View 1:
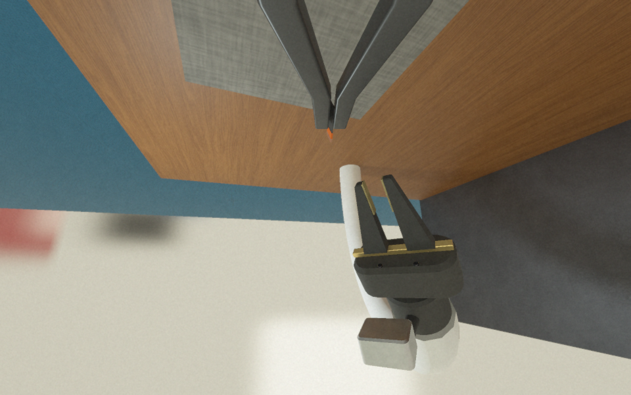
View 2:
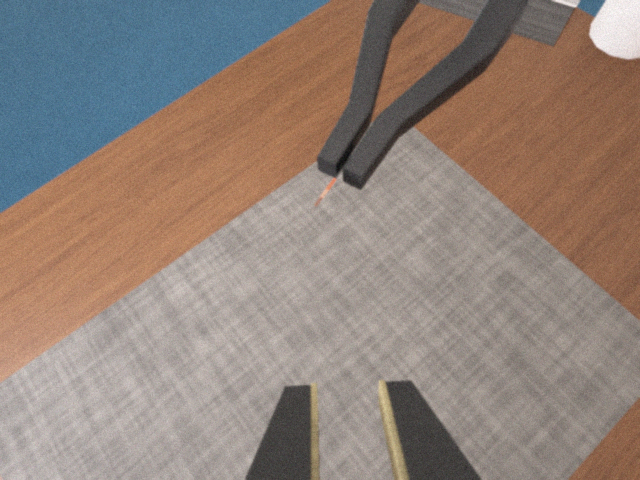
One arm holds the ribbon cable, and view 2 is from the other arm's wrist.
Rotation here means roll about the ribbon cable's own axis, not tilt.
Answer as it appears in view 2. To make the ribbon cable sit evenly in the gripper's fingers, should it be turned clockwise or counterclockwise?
Counterclockwise

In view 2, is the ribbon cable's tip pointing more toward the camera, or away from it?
Toward

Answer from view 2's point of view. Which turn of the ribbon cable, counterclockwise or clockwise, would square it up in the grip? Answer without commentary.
Counterclockwise
